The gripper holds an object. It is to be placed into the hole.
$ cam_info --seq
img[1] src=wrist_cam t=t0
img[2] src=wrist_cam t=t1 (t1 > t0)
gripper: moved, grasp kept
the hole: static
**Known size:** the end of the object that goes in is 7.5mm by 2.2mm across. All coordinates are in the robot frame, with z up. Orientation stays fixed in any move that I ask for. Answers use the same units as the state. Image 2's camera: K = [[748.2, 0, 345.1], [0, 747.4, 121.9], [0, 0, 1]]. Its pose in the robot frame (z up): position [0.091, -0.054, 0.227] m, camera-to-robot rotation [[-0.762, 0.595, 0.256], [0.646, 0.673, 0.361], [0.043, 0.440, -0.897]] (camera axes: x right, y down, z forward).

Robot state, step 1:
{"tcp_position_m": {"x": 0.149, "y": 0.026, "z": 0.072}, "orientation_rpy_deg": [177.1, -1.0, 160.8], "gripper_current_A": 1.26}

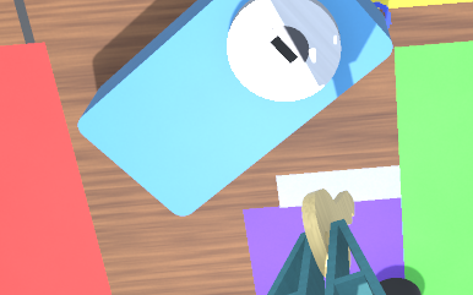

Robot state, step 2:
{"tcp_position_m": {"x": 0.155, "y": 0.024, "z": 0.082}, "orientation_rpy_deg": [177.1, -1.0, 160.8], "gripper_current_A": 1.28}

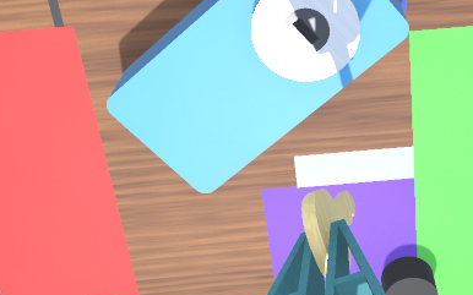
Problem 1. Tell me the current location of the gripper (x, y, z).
{"x": 0.155, "y": 0.024, "z": 0.082}

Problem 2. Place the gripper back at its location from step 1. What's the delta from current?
{"x": -0.006, "y": 0.002, "z": -0.010}

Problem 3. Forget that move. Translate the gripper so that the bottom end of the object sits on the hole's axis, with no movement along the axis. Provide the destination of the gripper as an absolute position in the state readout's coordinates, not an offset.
{"x": 0.139, "y": -0.013, "z": 0.082}
